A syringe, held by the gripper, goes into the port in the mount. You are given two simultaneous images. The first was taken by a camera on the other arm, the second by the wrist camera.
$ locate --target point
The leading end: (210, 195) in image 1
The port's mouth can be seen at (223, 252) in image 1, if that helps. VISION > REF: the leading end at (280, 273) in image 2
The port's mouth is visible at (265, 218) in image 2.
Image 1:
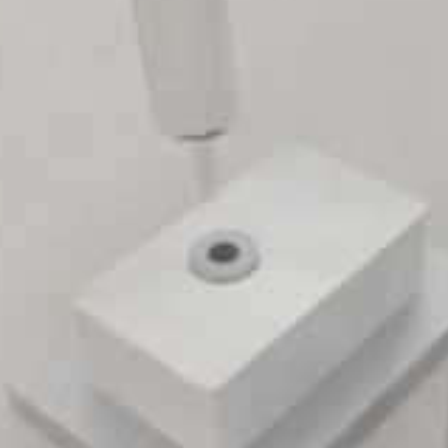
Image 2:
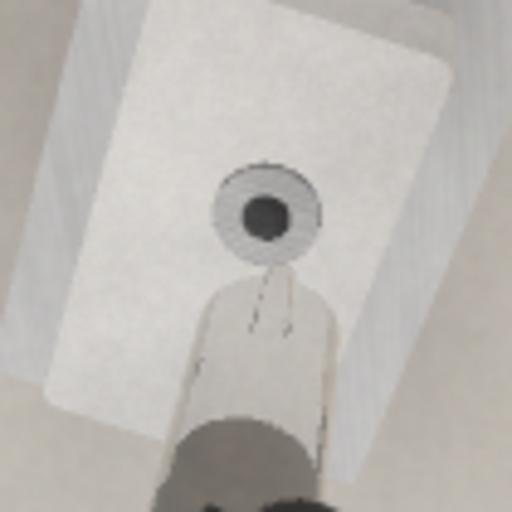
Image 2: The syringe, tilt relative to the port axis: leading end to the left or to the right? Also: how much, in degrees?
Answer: 2 deg left
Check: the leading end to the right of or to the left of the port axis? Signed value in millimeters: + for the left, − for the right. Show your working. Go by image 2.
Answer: Leading end at (280, 273), port at (265, 218)
Gap along the axis ≈ 11.9 mm
Pushed straight in, it lands at (290, 234)
Its miss has a component of 28.2 px to the right
Scale that way ≈ 7.67 px/mm
Offset = 28.2 / 7.67 = 3.7 mm
So: -3.7
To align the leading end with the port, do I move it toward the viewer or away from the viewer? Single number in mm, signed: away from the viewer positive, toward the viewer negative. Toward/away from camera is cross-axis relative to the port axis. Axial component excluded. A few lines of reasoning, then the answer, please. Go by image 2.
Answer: Image 2: leading end at (280, 273), port at (265, 218)
Image 1: leading end at (210, 195), port at (223, 252)
Let g be the gap along the axis, d the offset away from image 2's camera, and s the offset to the right in image 2
s ≈ 3.7 mm
In image 2 it looks 6.2 mm out along the axis: 0.42 g + 0.91 d - 0.02 s = 6.2
In image 1 it looks 11.3 mm out along the axis: 0.76 g + 0.48 d + 0.44 s = 11.3
Solving: g = 11.8 mm, d = 1.4 mm
So: -1.4
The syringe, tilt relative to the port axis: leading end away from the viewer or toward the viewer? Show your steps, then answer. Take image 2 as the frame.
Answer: If it were straight, the syringe would be seen about 27° from end-on
It's seen about 24° from end-on
Its tail end leans 27 - 24 = 3° toward the viewer, so its leading end points away from the viewer
So: Away
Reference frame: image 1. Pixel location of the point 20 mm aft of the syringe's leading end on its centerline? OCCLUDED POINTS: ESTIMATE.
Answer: (196, 111)
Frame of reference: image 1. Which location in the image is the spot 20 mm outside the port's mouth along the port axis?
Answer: (217, 172)
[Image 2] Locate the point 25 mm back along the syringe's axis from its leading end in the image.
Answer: (263, 362)
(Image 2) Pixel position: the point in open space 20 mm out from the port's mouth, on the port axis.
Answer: (245, 285)
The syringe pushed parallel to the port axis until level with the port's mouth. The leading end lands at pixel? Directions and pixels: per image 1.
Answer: (213, 242)
